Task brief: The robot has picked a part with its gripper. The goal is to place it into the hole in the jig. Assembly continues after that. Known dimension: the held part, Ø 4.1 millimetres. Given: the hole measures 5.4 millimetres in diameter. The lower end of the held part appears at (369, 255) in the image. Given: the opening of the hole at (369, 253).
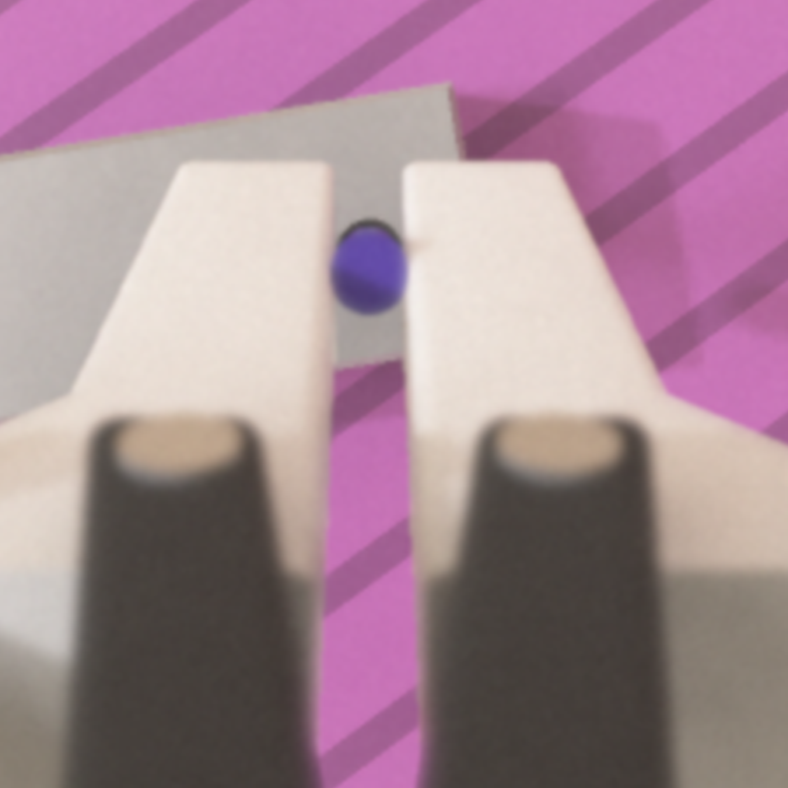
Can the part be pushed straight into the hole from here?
Yes. It's lined up and straight, so guide it straight in.
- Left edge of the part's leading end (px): (341, 255)
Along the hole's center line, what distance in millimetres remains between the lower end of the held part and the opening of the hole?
Can't tell exactly from nearly end-on: about 2 to 17 mm. A side view would settle it.
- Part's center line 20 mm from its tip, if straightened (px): (369, 262)
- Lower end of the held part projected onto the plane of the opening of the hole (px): (369, 253)
